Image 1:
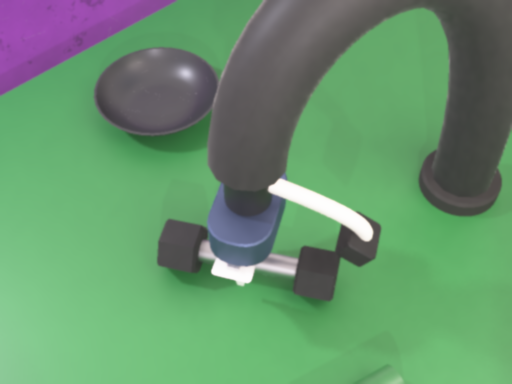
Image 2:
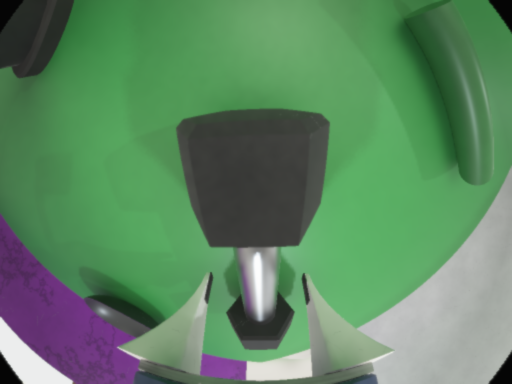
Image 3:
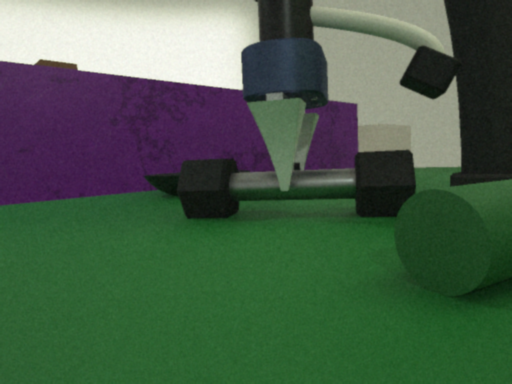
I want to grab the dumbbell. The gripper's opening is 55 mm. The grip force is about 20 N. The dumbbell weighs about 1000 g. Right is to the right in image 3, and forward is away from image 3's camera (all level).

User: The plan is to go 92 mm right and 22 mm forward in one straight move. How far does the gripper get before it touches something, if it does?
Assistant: About 32 mm
